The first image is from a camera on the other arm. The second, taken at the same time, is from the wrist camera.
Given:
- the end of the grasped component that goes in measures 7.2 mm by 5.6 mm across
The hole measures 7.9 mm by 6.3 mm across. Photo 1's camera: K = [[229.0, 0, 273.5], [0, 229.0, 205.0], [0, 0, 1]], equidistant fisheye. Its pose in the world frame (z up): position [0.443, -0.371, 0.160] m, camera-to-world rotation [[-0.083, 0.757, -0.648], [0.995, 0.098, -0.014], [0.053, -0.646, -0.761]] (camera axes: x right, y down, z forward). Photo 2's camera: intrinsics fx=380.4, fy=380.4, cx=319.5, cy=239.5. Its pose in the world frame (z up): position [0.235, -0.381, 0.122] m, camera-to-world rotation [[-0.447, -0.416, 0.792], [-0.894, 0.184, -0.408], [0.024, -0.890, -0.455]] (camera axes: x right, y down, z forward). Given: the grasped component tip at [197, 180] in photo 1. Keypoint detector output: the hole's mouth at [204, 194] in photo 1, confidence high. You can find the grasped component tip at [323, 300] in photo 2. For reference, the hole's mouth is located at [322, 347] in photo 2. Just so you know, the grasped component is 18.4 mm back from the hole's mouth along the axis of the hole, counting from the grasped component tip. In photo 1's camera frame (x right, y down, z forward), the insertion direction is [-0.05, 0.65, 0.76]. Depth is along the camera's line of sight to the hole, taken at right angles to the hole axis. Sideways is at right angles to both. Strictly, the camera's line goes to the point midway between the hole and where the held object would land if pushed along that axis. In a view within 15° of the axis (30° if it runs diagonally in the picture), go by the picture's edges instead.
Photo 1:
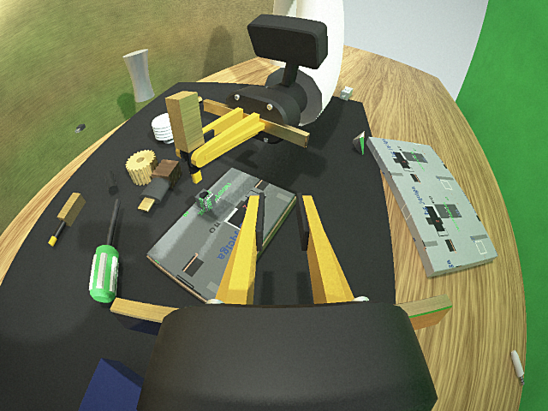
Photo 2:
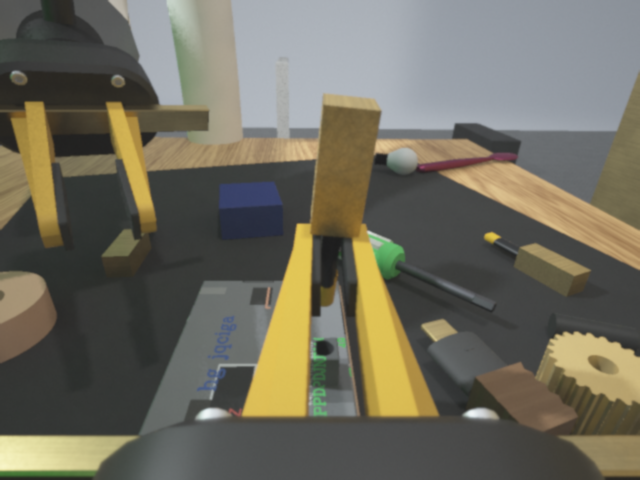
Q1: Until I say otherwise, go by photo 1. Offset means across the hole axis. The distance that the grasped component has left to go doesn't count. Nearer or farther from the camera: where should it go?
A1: farther

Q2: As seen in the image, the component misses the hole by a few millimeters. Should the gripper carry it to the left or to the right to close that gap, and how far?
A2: To the right, 2.2 mm

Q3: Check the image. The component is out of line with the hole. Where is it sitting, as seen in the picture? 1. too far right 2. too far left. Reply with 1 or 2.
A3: 2

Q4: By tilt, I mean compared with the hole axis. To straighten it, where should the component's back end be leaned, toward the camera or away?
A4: It should be leaned toward the camera.

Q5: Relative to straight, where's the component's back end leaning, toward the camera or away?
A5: It's leaning away from the camera.
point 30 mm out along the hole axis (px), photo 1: [197, 166]
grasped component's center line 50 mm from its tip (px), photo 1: [184, 117]
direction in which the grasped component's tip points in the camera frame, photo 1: [-0.02, 0.72, 0.69]
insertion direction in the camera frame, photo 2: [-0.02, 0.89, 0.45]
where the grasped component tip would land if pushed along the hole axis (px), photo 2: [321, 341]
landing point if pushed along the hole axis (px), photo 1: [201, 197]

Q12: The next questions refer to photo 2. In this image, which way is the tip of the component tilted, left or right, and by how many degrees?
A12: Left, 5 degrees

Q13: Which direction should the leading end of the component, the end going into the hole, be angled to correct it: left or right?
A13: right
